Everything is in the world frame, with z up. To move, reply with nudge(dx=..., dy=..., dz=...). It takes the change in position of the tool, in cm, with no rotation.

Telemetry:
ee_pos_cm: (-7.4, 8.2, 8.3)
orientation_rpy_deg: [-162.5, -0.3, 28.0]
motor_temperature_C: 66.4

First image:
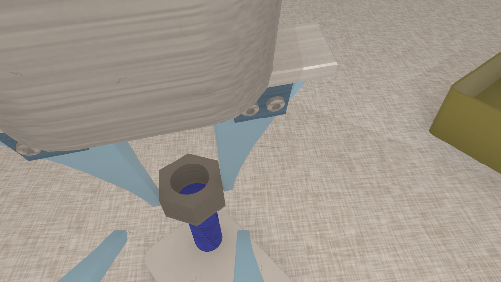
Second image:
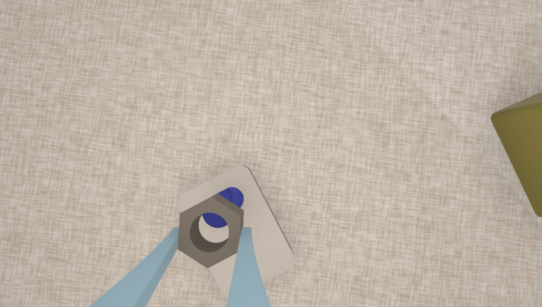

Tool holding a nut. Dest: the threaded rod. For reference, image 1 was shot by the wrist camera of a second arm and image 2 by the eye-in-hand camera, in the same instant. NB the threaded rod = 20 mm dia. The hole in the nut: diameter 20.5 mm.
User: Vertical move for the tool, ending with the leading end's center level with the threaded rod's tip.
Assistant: nudge(dx=0.0, dy=0.0, dz=-0.2)
